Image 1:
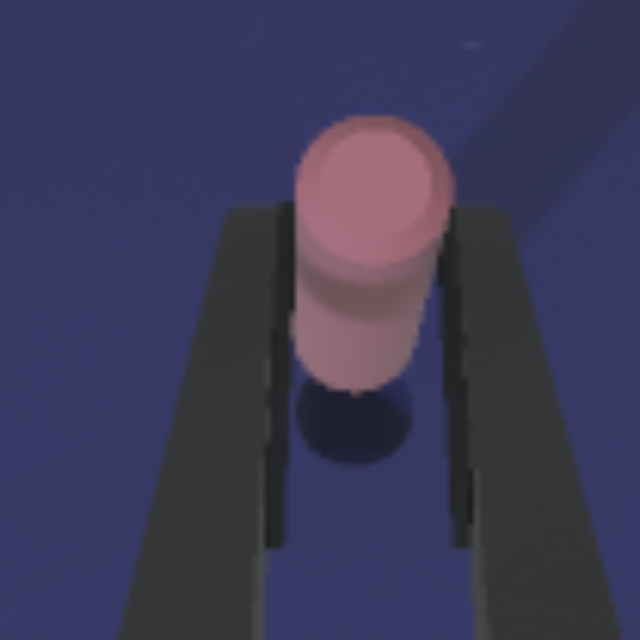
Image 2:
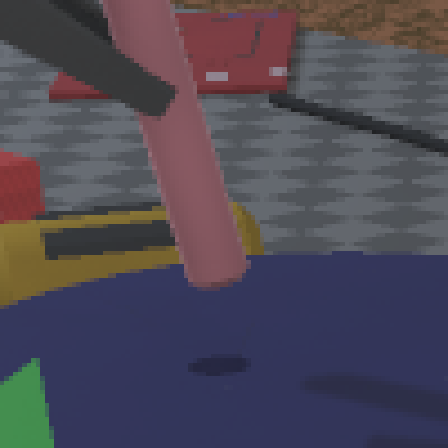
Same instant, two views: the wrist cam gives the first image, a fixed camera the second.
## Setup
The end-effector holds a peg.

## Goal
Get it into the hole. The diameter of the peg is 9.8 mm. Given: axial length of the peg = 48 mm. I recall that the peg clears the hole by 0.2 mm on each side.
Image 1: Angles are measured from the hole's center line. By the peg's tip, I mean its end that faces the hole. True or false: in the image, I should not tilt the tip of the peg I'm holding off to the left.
True

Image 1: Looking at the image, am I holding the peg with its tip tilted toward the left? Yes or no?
Yes

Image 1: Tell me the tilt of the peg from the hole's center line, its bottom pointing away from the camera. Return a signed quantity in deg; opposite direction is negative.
11.0

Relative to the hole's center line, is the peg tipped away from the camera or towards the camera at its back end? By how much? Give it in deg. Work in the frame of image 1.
11.0° towards

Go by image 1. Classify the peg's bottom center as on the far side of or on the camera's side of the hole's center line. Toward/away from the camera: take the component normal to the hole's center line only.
far side
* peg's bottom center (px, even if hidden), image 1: [354, 335]
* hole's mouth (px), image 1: [354, 411]
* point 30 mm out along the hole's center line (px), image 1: [354, 269]
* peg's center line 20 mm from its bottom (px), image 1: [361, 281]
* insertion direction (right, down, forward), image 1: [0.00, 0.40, 0.92]
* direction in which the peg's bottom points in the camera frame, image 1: [-0.03, 0.22, 0.98]
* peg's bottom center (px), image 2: [220, 281]
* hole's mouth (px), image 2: [220, 365]
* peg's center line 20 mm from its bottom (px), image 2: [183, 159]
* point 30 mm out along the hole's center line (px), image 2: [202, 180]
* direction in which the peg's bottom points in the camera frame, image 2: [0.19, 0.88, 0.43]
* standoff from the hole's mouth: 13.8 mm
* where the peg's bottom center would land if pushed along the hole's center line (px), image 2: [228, 365]
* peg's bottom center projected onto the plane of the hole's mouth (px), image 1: [354, 396]

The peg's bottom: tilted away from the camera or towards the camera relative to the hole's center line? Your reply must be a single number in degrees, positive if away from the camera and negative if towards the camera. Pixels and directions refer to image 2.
0.1
